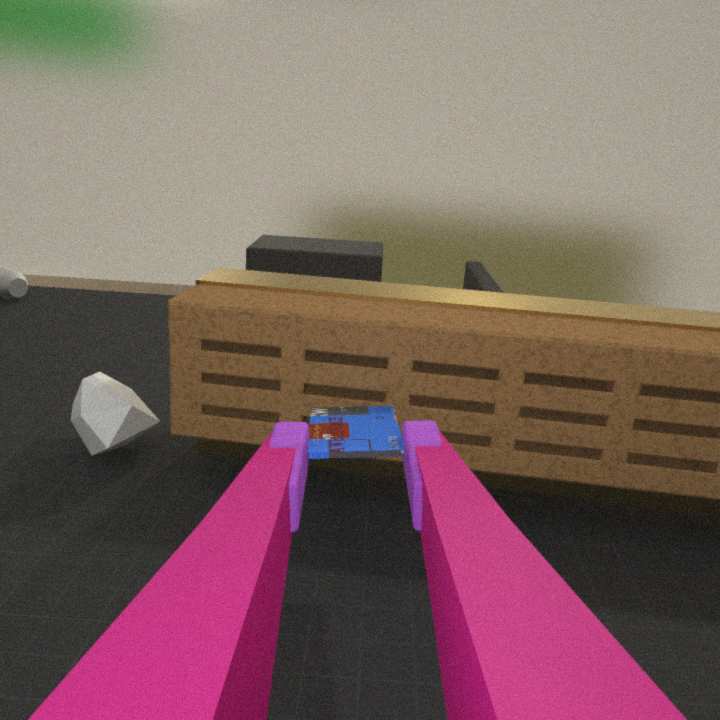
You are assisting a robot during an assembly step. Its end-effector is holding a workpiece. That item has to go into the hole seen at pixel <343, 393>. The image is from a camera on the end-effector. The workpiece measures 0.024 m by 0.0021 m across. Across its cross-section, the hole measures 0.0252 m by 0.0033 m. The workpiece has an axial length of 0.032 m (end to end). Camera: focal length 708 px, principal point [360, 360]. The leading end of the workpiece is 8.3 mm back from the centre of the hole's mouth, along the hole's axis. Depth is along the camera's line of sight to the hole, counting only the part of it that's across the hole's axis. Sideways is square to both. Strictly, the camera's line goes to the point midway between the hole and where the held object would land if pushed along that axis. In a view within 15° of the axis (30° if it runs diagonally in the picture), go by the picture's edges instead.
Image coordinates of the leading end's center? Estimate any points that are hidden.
[352, 409]
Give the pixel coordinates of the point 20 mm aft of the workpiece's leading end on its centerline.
[354, 435]
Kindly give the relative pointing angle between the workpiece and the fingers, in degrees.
2
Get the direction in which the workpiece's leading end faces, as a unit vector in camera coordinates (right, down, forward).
[-0.04, -0.28, 0.96]
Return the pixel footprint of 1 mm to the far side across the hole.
3.1
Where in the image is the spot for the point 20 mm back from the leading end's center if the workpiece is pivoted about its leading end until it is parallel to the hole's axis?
[340, 436]
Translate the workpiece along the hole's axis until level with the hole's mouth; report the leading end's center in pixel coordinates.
[356, 400]
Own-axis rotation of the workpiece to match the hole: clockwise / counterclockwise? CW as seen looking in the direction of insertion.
clockwise
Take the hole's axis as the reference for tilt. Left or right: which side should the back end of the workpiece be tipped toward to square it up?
Left
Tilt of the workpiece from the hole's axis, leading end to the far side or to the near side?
far side
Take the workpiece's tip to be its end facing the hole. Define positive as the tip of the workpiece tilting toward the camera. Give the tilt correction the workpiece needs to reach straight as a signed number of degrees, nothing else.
5
